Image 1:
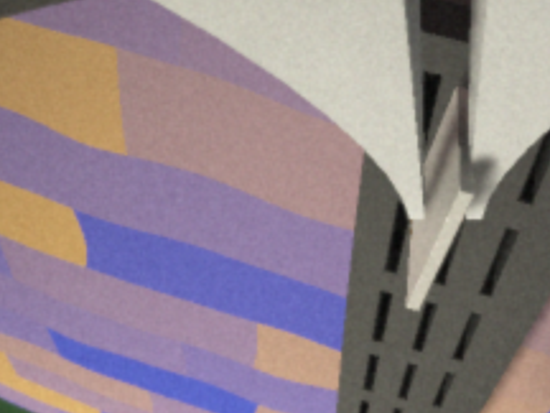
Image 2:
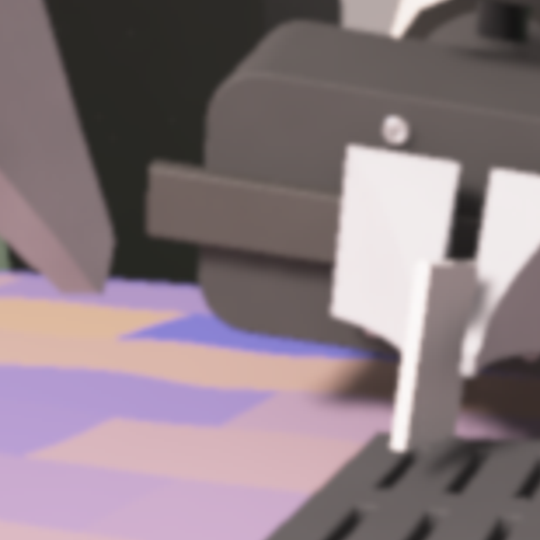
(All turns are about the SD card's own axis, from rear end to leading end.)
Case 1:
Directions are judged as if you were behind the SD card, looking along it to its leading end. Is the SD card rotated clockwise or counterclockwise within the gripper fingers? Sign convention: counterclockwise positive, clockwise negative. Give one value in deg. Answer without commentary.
-20

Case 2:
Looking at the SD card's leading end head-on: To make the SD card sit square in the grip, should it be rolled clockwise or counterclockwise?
clockwise

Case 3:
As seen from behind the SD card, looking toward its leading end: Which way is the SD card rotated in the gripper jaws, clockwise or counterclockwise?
clockwise
